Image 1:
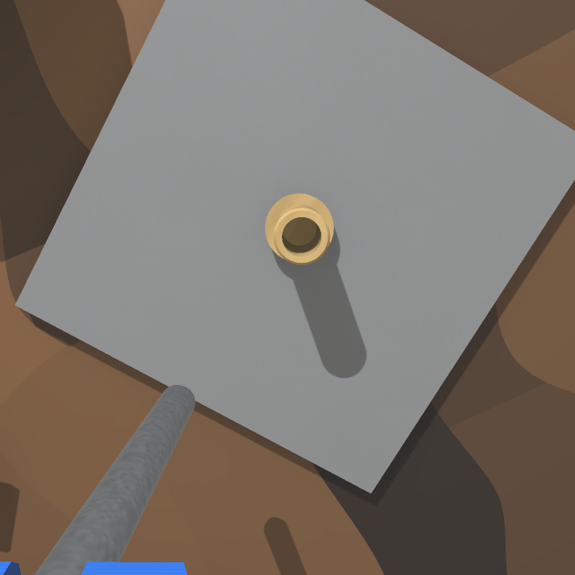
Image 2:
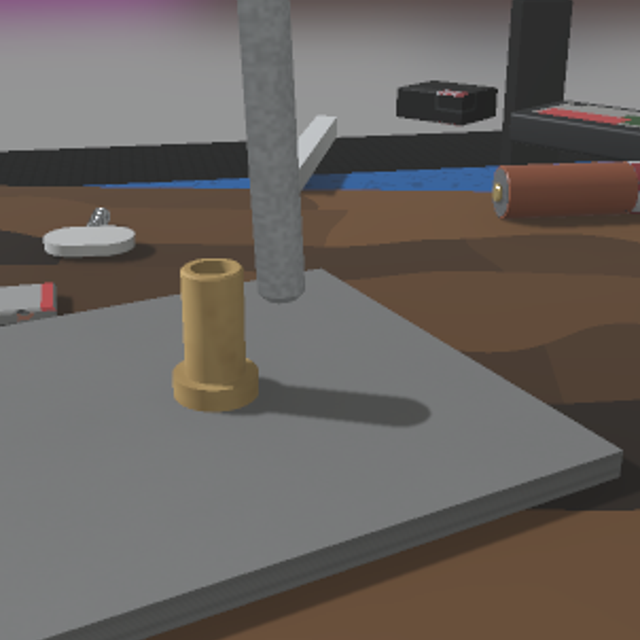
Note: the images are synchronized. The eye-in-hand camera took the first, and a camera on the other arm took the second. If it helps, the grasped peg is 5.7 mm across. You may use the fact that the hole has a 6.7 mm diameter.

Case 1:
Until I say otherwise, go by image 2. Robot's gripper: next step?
Tilt the grasped peg's tail end 3° right, pivoting on its tip. Move the grasped peg 9.2 mm left and 31.8 mm to the far side. Then slide it straight in.
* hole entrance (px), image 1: [301, 236]
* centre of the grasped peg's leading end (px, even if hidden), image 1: [178, 399]
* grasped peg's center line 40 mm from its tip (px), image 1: [99, 533]
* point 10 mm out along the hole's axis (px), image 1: [303, 243]
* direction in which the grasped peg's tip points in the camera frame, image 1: [0.00, -0.12, 0.99]
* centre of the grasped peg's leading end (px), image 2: [281, 298]
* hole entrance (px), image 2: [212, 267]
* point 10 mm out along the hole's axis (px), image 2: [209, 204]
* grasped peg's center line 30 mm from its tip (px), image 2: [265, 38]
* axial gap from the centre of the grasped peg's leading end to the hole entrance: 7.1 mm
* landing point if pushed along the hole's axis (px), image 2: [282, 352]
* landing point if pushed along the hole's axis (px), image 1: [186, 384]

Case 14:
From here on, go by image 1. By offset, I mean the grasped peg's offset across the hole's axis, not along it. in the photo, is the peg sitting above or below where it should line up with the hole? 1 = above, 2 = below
2

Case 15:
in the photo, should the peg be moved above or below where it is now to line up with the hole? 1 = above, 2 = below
1
